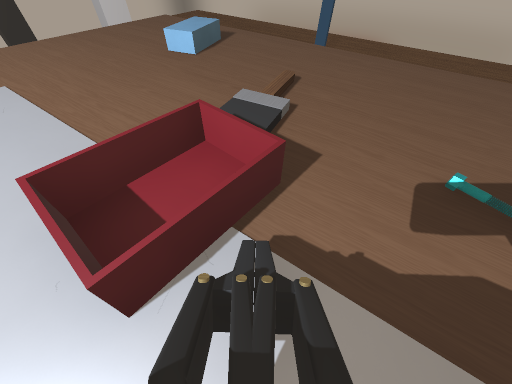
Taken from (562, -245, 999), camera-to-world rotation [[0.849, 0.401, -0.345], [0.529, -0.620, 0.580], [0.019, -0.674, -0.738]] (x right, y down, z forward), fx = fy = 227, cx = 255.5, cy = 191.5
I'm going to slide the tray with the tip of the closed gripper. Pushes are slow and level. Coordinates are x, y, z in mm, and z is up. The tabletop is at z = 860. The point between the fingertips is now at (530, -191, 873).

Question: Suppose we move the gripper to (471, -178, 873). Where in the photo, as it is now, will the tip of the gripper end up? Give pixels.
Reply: (195, 200)

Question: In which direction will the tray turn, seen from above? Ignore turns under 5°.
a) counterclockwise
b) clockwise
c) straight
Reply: c
